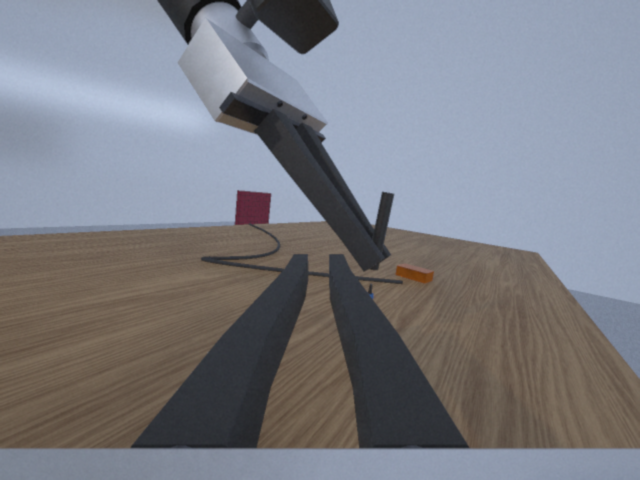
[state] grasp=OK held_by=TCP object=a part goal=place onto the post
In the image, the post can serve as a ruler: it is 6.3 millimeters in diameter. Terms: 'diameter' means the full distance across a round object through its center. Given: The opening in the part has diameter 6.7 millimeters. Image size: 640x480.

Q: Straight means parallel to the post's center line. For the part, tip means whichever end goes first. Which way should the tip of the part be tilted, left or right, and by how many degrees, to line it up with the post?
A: Right, 3 degrees
